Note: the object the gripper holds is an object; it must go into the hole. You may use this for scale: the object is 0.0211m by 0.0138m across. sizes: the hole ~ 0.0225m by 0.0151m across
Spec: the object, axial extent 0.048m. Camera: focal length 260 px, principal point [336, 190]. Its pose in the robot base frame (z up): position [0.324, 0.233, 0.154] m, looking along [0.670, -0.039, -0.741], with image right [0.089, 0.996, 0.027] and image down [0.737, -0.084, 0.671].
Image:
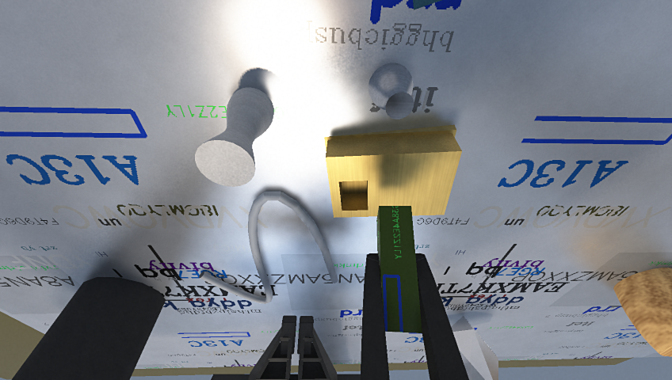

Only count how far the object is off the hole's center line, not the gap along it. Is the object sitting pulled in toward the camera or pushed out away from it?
Pulled in toward the camera, 6.5 mm.

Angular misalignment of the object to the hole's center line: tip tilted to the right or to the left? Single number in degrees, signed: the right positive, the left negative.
3

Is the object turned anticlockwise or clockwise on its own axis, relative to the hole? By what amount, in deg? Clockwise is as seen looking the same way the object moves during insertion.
1 degree clockwise

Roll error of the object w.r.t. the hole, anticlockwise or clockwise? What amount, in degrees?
1 degree clockwise

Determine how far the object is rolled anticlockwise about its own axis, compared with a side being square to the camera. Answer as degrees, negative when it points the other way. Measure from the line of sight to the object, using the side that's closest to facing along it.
-7

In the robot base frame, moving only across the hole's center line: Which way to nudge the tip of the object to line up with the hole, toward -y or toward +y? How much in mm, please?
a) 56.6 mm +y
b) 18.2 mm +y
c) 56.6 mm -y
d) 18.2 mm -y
d

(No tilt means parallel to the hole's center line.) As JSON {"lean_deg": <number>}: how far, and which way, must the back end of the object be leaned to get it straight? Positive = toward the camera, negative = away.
{"lean_deg": 24}

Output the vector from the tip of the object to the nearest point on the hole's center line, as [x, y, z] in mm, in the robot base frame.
[7.6, -18.2, -1.4]

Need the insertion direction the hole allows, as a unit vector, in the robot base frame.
[0.00, 0.07, -1.00]
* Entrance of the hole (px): [354, 196]
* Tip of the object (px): [392, 213]
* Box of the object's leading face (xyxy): [376, 205, 411, 220]
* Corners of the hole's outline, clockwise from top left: [338, 181], [367, 180], [367, 210], [341, 210]
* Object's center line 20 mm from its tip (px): [394, 256]
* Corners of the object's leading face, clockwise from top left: [378, 205], [411, 205], [404, 220], [376, 220]
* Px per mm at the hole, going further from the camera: 1.3
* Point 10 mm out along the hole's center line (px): [354, 209]
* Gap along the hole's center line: 20.2 mm
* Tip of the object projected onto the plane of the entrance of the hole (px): [388, 185]
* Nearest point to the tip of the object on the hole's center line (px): [354, 224]
